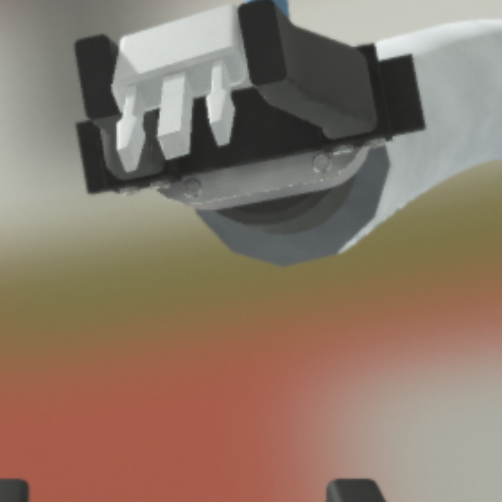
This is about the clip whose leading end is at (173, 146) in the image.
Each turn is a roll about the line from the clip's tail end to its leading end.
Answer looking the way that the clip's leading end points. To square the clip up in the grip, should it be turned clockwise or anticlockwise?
anticlockwise
